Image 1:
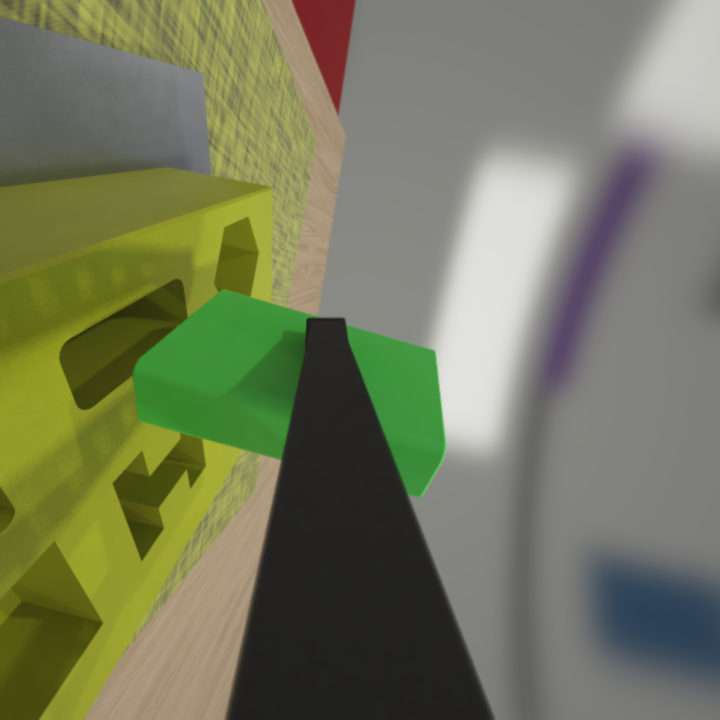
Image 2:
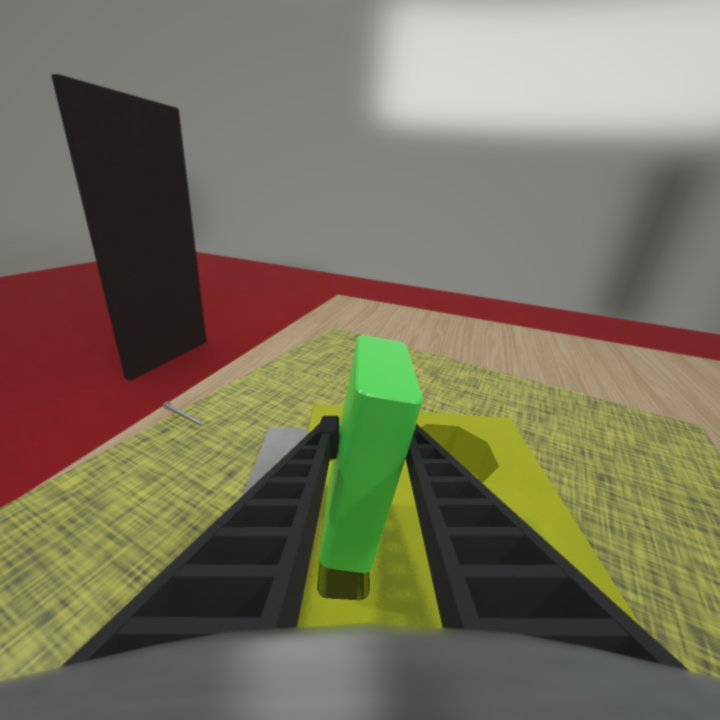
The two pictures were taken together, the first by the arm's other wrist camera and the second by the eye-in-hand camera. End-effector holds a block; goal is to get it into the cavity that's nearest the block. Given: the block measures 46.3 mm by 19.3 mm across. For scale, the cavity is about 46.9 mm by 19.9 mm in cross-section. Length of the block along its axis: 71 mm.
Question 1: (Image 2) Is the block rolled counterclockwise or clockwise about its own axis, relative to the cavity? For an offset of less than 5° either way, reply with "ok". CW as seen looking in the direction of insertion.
ok
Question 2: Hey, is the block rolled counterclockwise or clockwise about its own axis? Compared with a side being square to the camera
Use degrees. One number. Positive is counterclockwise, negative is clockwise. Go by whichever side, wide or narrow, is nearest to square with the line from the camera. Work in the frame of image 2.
9
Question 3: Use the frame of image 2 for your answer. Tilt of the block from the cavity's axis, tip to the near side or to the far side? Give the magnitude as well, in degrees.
Near side, 3°
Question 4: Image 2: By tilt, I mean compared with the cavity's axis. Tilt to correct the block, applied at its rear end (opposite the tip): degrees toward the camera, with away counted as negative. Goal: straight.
3°
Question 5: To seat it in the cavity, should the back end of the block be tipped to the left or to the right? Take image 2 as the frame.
left
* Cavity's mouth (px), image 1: (138, 335)
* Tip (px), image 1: (187, 346)
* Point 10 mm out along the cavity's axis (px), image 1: (172, 343)
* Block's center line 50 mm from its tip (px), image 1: (359, 395)
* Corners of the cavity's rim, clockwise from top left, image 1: (53, 347), (182, 274), (189, 329), (80, 417)
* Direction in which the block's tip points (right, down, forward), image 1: [-0.96, -0.27, -0.04]
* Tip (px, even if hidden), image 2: (348, 517)
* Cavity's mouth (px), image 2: (345, 541)
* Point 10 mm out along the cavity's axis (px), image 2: (347, 525)
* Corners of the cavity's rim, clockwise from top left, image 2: (327, 496), (368, 499), (370, 601), (315, 597)
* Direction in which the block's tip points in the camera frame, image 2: [-0.19, 0.90, 0.40]
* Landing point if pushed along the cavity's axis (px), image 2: (345, 541)
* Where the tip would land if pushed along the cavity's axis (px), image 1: (138, 335)
